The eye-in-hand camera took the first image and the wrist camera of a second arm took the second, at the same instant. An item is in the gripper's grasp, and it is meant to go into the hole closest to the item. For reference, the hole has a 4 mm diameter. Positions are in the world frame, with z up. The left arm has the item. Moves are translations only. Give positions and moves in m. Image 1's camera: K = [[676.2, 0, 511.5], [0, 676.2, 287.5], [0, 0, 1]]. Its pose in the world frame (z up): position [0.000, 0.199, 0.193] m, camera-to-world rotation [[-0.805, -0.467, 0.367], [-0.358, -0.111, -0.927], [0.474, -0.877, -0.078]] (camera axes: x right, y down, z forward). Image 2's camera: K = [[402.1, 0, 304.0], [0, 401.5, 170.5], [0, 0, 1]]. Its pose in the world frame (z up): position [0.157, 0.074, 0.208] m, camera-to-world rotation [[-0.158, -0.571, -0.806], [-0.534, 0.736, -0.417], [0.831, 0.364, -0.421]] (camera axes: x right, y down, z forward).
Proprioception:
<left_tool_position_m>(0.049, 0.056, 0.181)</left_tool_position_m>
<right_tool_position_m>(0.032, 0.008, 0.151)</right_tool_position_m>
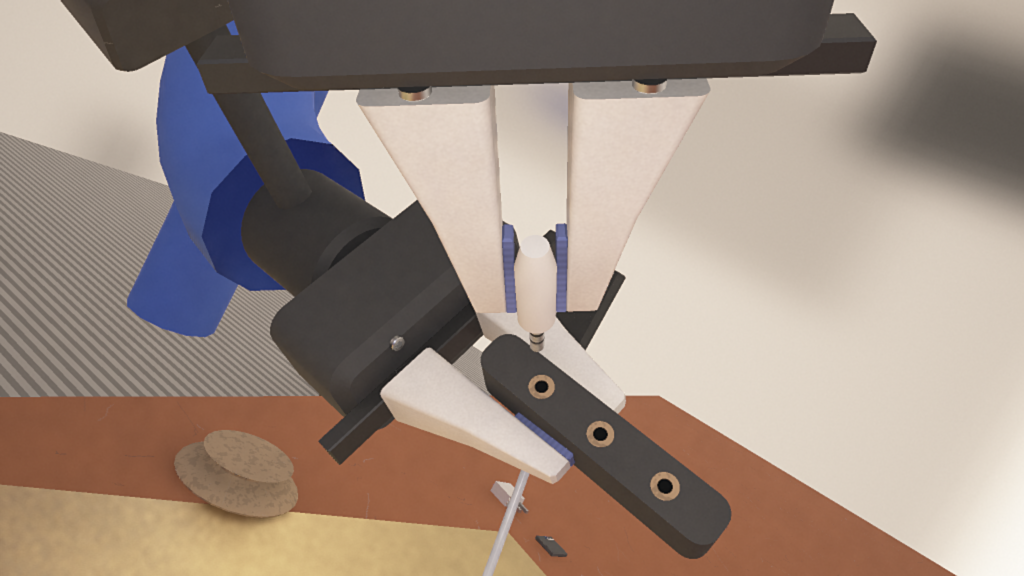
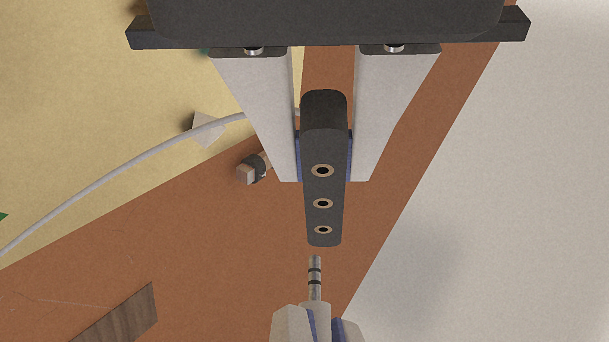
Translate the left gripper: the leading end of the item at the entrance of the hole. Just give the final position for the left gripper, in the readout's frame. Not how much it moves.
(0.050, 0.030, 0.168)
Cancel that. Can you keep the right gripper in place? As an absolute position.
(0.032, 0.008, 0.151)
